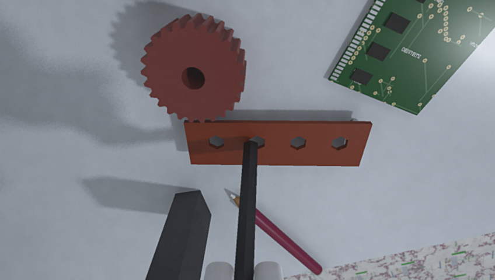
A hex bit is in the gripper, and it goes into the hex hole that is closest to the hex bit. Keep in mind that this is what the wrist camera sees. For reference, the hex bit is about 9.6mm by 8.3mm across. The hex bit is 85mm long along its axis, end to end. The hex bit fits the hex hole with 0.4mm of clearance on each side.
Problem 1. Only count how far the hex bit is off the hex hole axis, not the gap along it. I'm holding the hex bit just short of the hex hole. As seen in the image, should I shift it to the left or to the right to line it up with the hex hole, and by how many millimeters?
To the right, 3.6 mm
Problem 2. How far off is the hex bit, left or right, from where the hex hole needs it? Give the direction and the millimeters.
3.6 mm left
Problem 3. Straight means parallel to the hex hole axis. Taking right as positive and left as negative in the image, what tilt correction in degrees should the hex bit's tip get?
-2°
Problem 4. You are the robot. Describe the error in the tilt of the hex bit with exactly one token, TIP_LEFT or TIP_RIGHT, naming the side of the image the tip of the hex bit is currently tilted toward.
TIP_RIGHT
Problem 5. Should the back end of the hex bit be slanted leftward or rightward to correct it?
It should be slanted rightward.
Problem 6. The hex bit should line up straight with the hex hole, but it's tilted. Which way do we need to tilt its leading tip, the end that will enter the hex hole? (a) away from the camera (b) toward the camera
a
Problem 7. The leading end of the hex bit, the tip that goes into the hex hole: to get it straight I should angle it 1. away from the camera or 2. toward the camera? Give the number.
1
